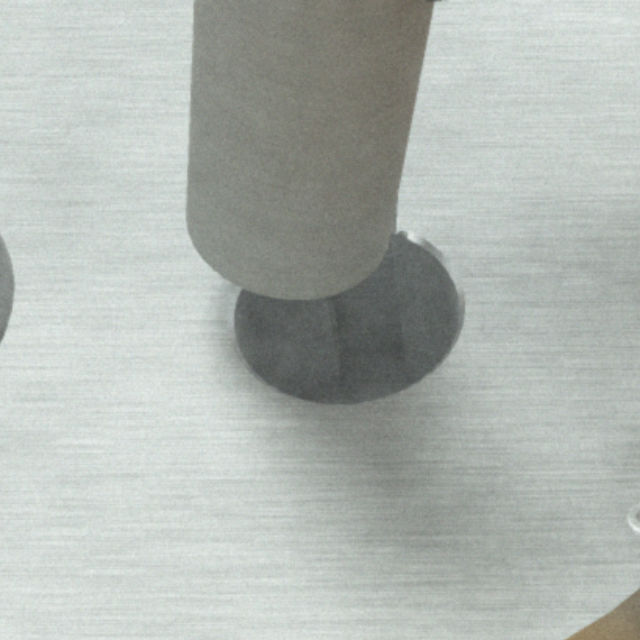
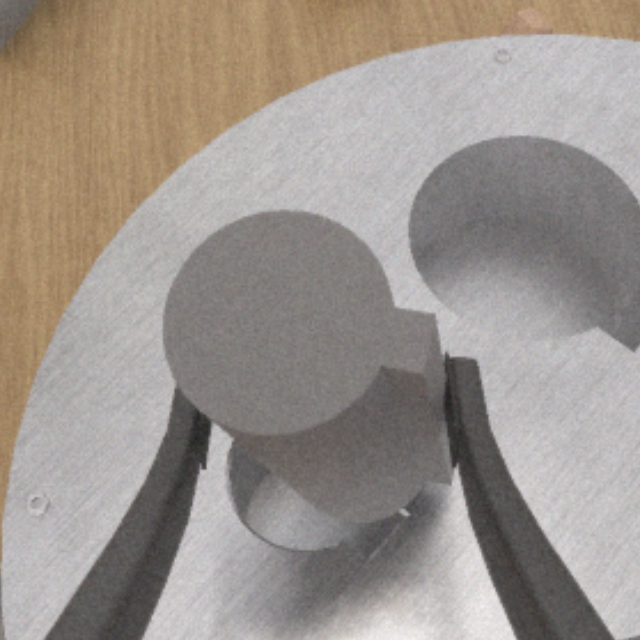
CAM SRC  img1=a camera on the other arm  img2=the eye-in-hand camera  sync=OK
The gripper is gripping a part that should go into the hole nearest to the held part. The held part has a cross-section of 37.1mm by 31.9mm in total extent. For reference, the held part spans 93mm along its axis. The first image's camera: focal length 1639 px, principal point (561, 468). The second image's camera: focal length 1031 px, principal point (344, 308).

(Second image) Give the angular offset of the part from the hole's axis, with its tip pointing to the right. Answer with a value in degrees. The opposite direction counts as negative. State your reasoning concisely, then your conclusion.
Tip at (360, 449)
50 mm back along its center line: (324, 394)
If it were straight, that would be at (360, 350)
The difference has a component of 38.5 px to the left
At about 5.7 px/mm, that's 38.5 / 5.7 = 6.8 mm
Its back end leans asin(6.8 / 50) = 8° that way, so its tip points to the right
So: 8

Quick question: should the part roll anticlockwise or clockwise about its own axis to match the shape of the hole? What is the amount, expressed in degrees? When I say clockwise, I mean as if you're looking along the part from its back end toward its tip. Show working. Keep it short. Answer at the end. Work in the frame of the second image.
Across its tip, its midline runs from (279, 434) to (443, 464)
Matched to the hole, that would run from (297, 397) to (425, 503)
So it's rolled about 29° anticlockwise
So: clockwise, 29 deg

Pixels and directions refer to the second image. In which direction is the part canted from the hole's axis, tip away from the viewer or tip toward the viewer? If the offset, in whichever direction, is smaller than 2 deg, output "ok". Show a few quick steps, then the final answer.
Tip at (360, 449)
50 mm back along its center line: (324, 394)
If it were straight, that would be at (360, 350)
The difference has a component of 39.4 px toward the viewer
At about 5.22 px/mm, that's 39.4 / 5.22 = 7.5 mm
Its back end leans asin(7.5 / 50) = 9° that way, so its tip points away from the viewer
So: away
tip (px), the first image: (289, 220)
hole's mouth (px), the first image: (346, 309)
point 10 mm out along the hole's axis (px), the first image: (340, 268)
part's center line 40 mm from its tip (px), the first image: (311, 26)
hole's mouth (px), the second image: (308, 470)
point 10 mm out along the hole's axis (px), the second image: (306, 455)
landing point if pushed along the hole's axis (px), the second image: (359, 467)
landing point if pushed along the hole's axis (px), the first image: (298, 269)

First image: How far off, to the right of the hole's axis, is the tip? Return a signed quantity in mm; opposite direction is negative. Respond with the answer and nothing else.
-6.5
